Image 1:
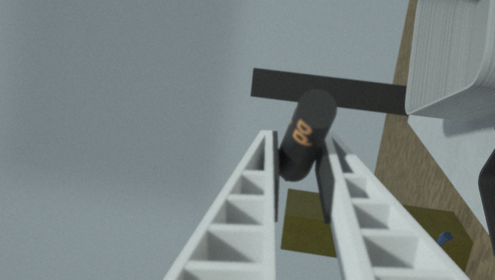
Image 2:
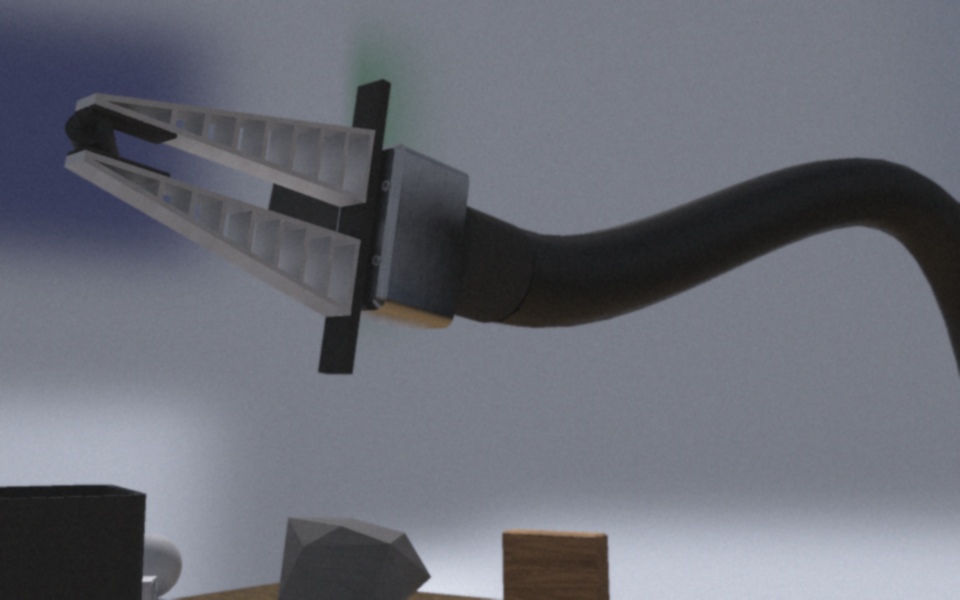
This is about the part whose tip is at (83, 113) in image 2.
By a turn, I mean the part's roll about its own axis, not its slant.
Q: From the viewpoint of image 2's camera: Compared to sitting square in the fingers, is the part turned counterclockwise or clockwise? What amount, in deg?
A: 16.4 degrees counterclockwise
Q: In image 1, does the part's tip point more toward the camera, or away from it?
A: Away
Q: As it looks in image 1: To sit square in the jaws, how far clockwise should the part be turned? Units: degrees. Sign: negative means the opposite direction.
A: -16.4
